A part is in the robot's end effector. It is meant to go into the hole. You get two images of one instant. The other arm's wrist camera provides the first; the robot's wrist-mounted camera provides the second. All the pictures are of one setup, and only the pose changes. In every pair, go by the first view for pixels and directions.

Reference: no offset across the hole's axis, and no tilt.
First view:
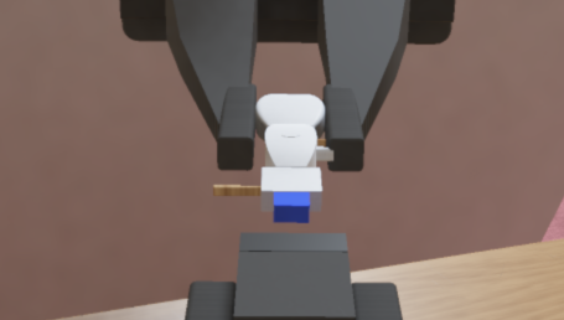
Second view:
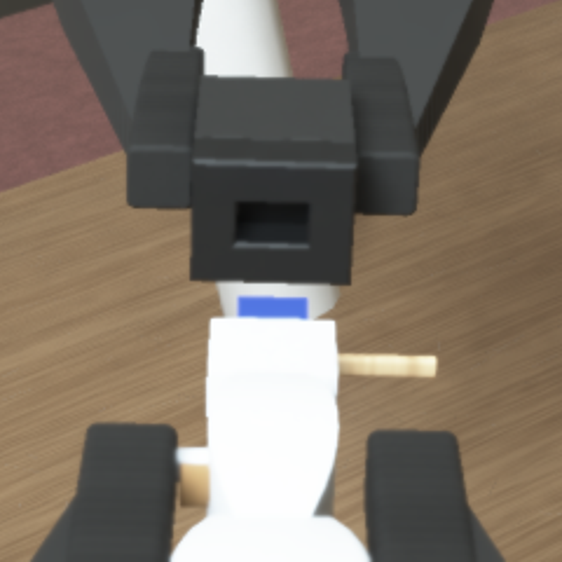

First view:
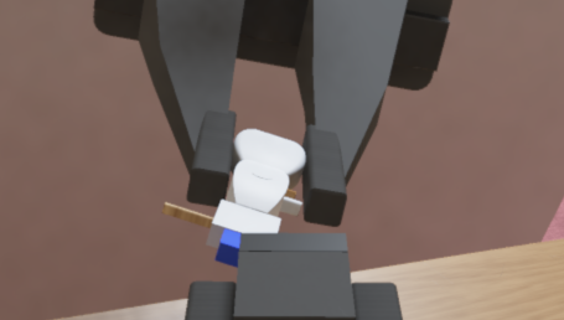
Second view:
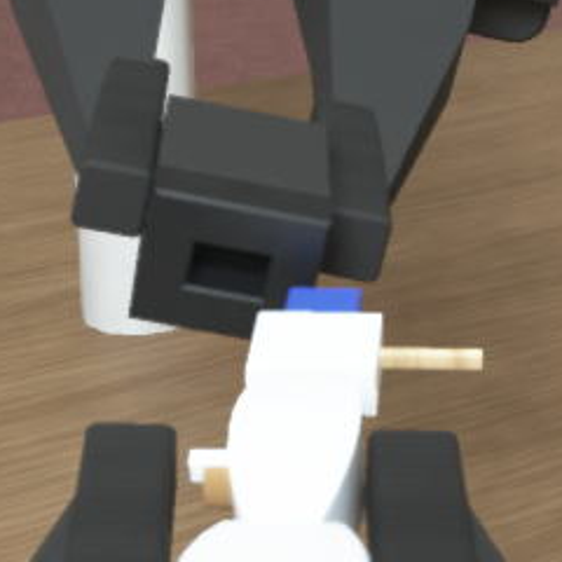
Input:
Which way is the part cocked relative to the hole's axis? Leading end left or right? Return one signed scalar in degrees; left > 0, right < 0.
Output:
6

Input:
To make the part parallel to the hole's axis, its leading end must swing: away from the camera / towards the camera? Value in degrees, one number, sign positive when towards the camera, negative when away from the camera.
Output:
-4

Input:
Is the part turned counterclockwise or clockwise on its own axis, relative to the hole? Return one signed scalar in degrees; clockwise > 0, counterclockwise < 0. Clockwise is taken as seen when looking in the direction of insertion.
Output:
-16

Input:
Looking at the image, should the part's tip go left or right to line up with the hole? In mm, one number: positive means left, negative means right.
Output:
-10.0

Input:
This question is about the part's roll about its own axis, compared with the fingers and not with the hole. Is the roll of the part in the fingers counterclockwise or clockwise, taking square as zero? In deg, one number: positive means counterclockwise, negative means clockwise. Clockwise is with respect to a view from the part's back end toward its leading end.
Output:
6
